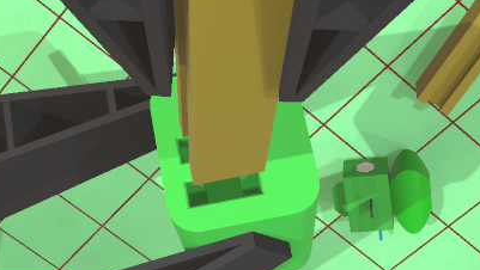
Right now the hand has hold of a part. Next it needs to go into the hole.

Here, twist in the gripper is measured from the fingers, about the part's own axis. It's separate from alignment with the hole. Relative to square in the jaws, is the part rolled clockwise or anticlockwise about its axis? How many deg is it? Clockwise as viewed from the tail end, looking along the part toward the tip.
anticlockwise, 14.9°
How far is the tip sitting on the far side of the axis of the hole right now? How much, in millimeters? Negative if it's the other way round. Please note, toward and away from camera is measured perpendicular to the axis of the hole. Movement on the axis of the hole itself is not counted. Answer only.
-2.9
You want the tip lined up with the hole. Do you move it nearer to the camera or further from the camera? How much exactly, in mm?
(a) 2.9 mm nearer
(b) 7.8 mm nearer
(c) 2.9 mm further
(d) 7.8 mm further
c
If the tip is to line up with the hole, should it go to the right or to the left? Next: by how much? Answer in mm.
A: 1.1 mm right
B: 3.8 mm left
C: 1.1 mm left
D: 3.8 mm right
C
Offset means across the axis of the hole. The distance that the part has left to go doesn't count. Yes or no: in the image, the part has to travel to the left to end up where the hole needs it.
Yes
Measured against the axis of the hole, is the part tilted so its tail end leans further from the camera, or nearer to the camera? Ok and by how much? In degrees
further, 1.0°
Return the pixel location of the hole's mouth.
(219, 165)
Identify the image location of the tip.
(221, 145)
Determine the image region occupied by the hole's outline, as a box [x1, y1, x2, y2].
[178, 126, 260, 205]
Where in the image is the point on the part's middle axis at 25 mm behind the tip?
(224, 86)
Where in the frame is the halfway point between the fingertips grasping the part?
(227, 45)
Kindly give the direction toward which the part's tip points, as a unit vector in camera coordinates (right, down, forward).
[-0.02, 0.35, 0.94]
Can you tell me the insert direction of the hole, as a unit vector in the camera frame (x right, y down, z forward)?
[0.07, 0.32, 0.95]
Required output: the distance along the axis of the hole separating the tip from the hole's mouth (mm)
18.8 mm
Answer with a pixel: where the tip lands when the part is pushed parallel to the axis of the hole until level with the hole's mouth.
(227, 177)
